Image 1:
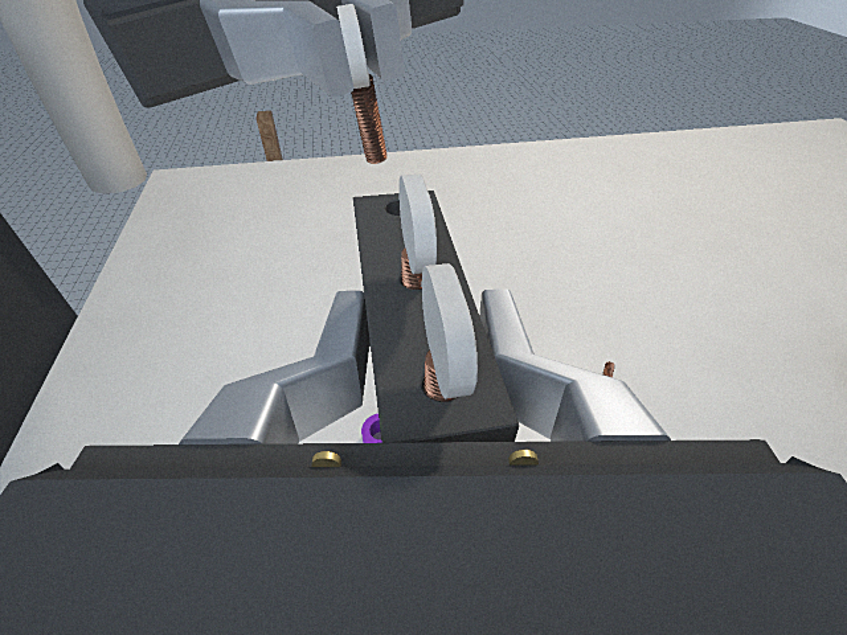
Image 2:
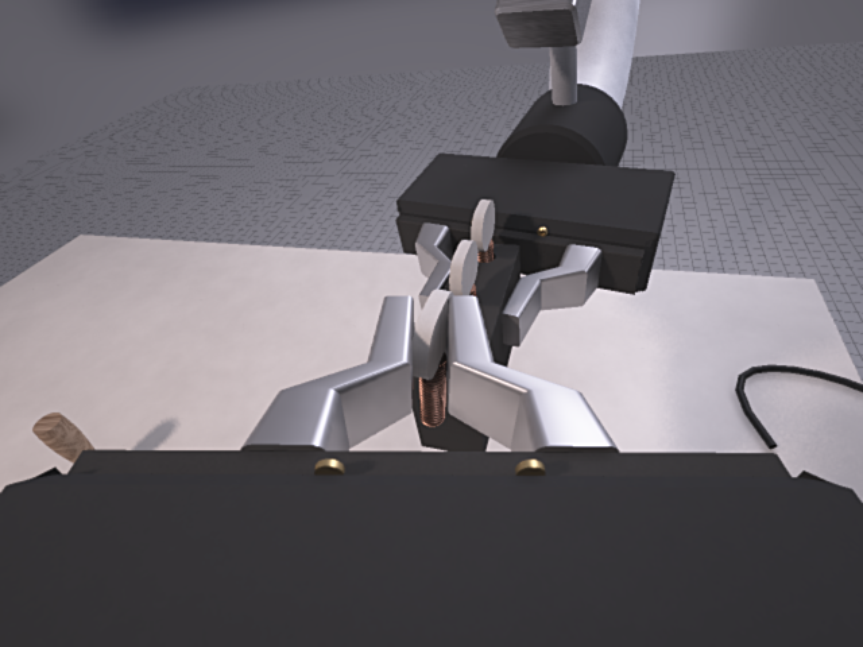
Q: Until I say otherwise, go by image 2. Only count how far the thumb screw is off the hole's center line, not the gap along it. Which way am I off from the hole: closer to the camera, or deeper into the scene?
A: Closer to the camera.

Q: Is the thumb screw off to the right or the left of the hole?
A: It's off to the left.

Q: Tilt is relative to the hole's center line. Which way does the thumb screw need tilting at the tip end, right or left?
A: Right
